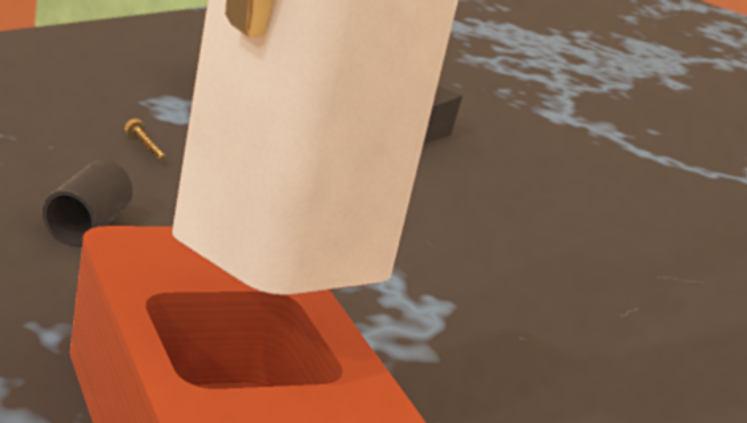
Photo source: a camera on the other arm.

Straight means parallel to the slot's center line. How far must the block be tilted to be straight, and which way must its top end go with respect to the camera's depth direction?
8 degrees, top end toward the camera
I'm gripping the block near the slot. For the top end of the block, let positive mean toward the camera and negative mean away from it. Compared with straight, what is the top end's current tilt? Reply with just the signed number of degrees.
-8
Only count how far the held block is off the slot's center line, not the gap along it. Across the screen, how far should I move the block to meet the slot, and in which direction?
4 mm to the left
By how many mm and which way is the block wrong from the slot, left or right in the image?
4 mm right
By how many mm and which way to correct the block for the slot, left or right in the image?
4 mm left
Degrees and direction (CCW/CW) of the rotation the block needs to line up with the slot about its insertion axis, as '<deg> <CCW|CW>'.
17 CW
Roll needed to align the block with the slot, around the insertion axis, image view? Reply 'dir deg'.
cw 17
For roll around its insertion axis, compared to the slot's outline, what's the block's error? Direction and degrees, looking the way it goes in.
Counterclockwise 17°
